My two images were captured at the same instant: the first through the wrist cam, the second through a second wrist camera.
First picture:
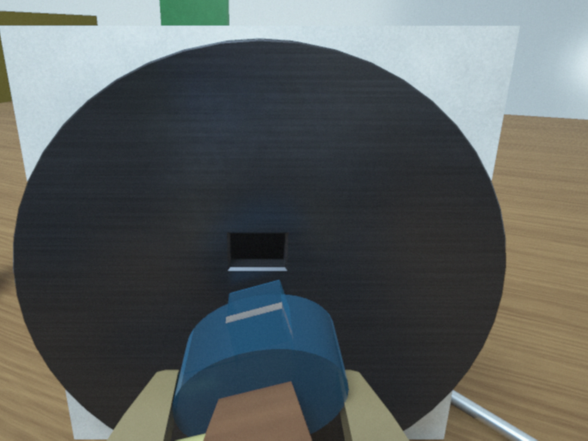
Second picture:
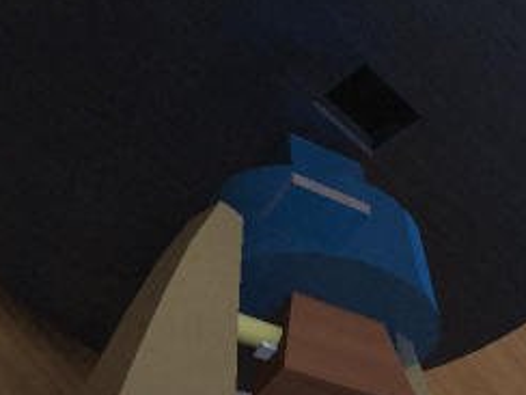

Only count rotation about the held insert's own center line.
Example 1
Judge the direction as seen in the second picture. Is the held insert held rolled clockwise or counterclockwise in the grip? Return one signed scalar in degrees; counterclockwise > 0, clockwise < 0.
18
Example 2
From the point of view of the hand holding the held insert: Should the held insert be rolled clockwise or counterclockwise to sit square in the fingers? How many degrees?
18° clockwise
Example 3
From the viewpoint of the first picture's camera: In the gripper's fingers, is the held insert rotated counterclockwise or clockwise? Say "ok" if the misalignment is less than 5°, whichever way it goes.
counterclockwise
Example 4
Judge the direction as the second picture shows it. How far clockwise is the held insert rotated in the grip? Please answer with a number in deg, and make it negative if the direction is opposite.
-18
